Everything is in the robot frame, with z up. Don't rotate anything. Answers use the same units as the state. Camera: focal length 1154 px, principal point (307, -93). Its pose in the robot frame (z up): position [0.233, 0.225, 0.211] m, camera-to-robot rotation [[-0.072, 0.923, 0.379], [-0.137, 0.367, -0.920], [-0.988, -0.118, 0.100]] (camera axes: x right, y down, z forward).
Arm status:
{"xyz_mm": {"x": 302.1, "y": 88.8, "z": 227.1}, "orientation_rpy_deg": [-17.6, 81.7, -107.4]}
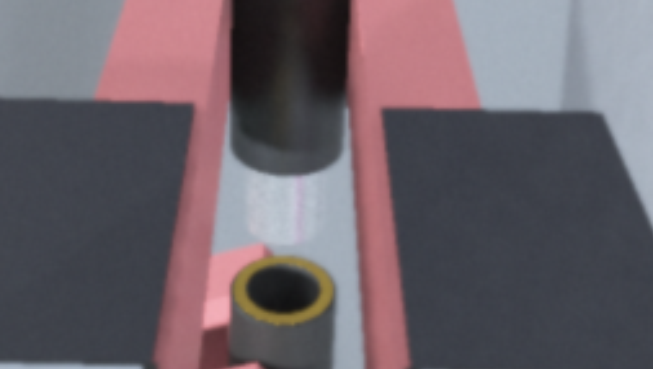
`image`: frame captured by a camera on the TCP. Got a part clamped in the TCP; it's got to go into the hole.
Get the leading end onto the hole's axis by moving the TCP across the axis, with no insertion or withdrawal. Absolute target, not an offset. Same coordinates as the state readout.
{"x": 302.1, "y": 87.1, "z": 227.4}
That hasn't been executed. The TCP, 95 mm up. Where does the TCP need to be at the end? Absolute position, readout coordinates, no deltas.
{"x": 302.1, "y": 88.8, "z": 322.1}
